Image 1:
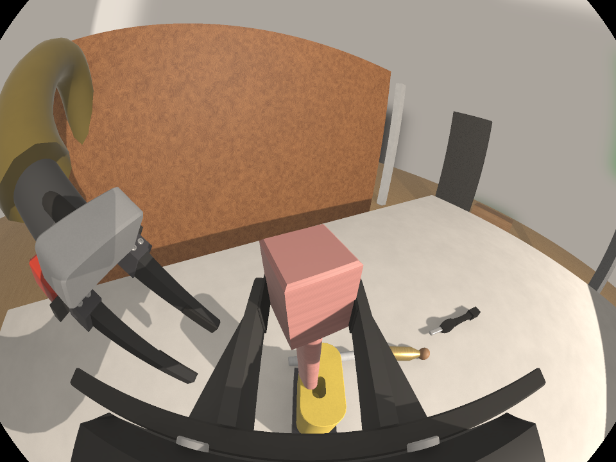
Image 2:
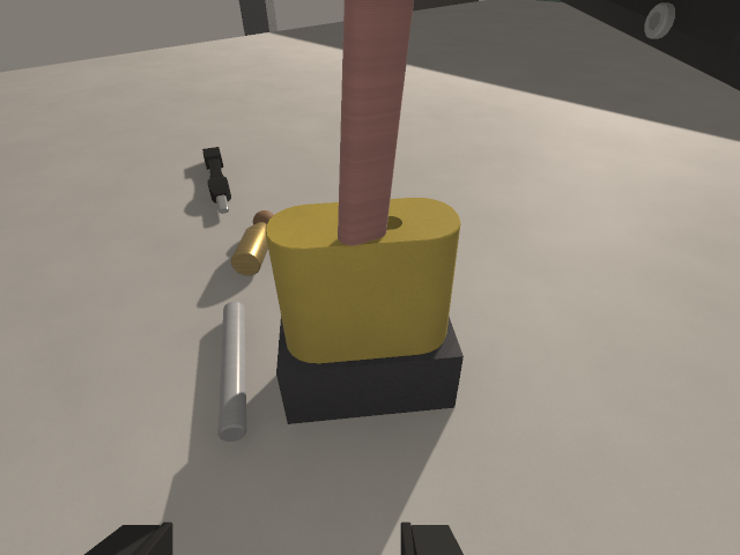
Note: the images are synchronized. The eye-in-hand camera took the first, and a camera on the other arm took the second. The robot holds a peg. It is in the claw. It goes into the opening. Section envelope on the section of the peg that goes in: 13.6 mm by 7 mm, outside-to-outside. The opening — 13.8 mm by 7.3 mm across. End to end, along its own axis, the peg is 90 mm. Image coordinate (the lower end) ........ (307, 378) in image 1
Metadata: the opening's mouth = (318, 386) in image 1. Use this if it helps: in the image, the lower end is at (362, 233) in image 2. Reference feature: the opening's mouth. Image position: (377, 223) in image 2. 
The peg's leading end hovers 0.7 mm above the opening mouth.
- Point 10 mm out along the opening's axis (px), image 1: (321, 380)
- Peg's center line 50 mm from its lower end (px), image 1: (307, 335)
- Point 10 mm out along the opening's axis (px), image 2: (376, 190)
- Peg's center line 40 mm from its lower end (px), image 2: (374, 72)
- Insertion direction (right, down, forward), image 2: [0.02, 0.79, 0.61]
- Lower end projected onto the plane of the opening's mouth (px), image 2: (362, 236)
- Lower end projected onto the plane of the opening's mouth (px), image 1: (307, 379)
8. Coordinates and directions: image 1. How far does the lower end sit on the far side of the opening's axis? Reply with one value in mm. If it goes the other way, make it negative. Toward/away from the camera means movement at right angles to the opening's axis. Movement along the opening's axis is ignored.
+3
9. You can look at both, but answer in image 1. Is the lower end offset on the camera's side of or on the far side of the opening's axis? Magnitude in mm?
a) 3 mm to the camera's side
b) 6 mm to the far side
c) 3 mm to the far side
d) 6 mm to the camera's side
c
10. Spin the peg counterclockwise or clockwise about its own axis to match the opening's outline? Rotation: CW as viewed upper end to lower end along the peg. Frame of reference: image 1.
Clockwise
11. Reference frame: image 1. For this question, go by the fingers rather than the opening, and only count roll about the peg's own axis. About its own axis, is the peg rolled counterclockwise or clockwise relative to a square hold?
Counterclockwise
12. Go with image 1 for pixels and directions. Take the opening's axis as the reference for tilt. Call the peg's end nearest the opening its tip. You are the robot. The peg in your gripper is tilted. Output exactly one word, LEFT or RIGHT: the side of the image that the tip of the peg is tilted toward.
RIGHT
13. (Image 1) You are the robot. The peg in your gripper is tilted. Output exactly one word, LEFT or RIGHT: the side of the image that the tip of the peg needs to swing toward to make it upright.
LEFT
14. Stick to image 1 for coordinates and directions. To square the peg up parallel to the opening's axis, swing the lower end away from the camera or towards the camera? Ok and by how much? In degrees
Towards, 6 degrees
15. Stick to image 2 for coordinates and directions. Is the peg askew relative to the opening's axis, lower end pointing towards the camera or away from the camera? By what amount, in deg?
Away, 4 degrees
